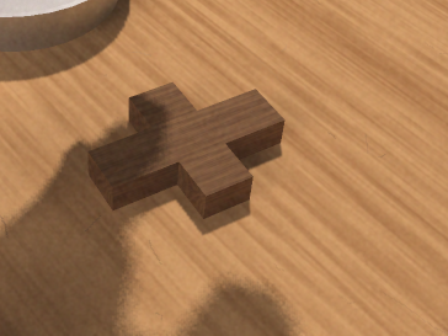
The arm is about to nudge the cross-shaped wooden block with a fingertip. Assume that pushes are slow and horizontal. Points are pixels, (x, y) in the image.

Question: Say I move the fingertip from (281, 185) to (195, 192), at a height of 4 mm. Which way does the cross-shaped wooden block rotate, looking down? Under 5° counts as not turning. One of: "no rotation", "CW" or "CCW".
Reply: CW
